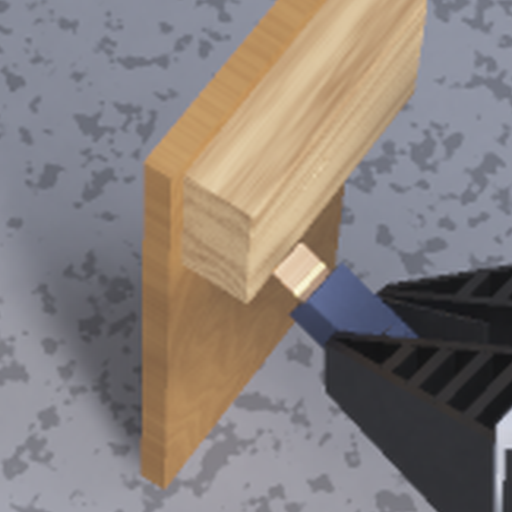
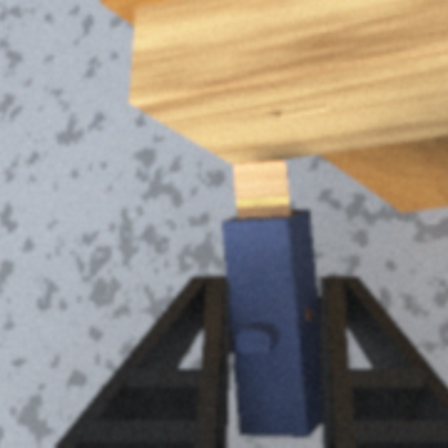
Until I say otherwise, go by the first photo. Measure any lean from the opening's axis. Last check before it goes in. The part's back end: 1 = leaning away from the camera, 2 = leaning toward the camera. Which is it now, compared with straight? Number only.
1
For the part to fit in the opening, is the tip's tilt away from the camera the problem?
No
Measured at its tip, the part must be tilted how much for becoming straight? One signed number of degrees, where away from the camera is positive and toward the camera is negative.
+18°
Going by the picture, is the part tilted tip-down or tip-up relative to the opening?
tip-up
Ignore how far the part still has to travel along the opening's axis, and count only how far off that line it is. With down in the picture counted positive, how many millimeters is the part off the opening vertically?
12.6 mm
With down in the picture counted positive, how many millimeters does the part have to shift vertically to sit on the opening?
-12.6 mm
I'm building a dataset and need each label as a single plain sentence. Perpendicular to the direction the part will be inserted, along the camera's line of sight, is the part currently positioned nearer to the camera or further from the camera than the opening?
It is positioned further from the camera.
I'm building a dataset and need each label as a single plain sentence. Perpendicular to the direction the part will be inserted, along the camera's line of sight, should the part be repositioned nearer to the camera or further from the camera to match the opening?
It should be repositioned nearer to the camera.
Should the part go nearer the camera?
Yes
